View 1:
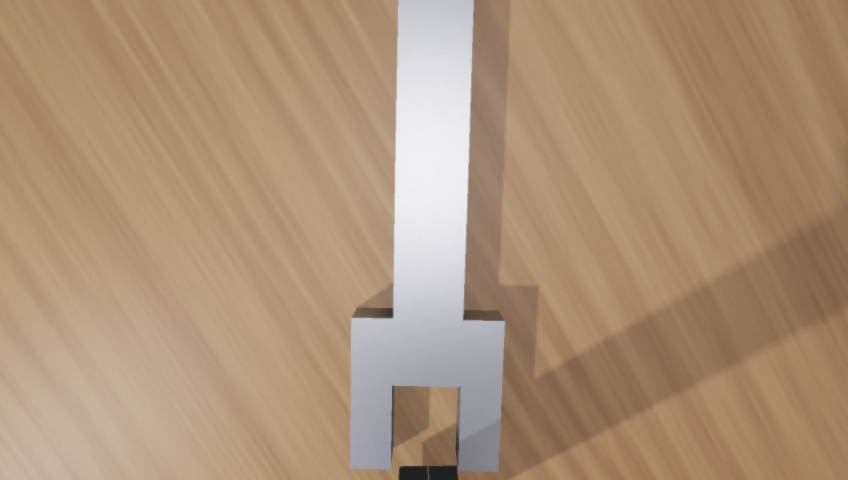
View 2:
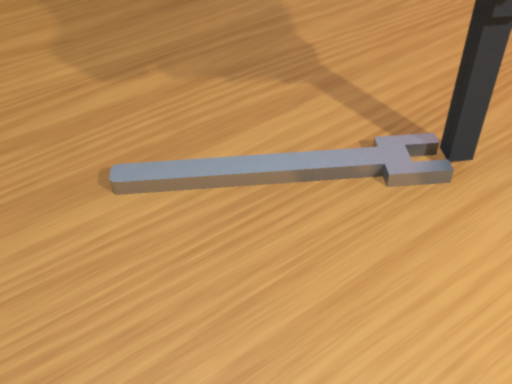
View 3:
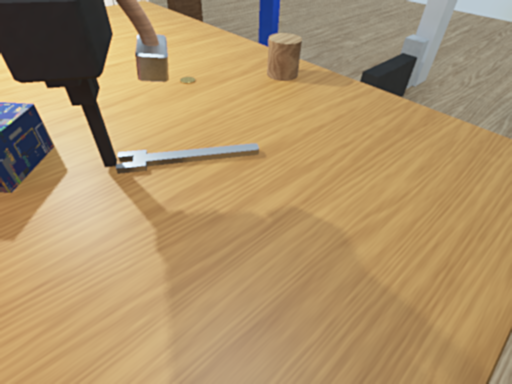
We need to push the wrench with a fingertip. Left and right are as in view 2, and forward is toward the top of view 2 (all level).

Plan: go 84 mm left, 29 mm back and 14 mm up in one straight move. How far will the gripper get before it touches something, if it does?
About 7 mm
